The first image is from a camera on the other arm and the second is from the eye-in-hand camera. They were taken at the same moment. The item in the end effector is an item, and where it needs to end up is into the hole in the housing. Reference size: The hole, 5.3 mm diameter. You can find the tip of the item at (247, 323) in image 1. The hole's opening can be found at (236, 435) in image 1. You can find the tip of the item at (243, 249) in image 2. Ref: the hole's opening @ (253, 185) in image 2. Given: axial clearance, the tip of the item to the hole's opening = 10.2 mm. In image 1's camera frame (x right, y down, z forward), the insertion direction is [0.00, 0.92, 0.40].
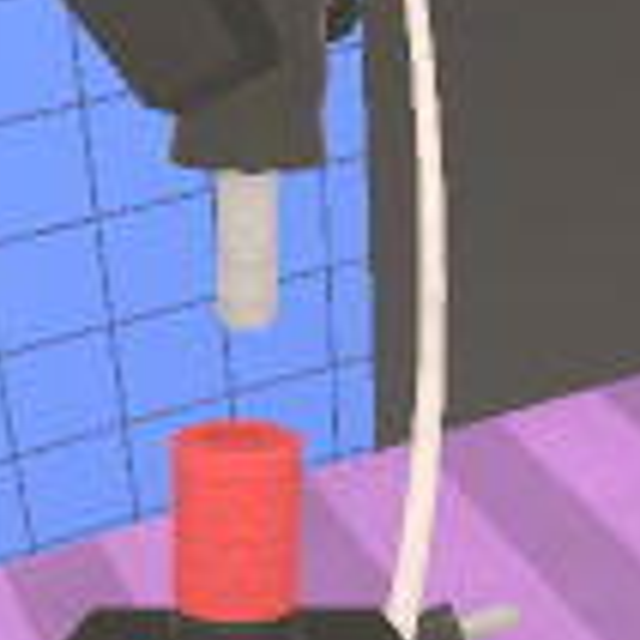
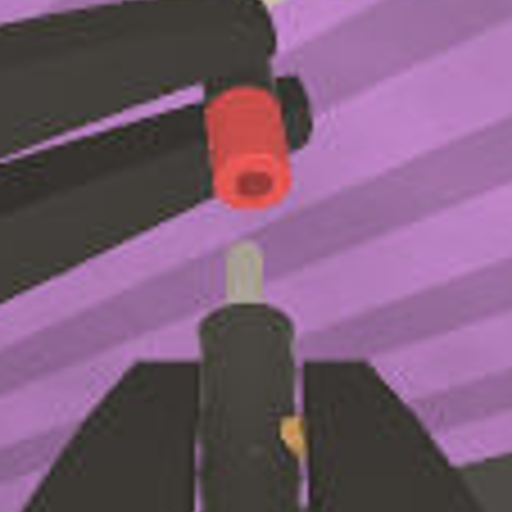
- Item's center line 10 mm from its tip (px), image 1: (247, 202)
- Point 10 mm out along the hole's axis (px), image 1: (236, 318)
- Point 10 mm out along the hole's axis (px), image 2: (261, 237)
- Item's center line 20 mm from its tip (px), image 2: (247, 374)
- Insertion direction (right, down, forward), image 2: [-0.12, -0.80, 0.59]
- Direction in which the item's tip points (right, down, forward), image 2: [-0.03, -0.82, 0.56]
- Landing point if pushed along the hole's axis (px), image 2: (236, 195)
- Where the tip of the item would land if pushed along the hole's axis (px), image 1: (246, 445)

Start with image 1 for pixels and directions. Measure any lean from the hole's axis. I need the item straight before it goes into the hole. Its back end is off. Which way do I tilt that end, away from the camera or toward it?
Away from the camera.

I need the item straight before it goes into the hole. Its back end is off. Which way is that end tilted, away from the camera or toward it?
Toward the camera.

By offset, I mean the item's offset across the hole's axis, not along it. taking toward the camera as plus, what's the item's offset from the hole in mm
+2.9 mm

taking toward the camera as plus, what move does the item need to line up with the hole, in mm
-2.9 mm

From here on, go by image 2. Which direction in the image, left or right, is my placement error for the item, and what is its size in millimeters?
Left, 2.6 mm

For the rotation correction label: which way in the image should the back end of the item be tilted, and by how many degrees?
Right, 5°

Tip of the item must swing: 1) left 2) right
1
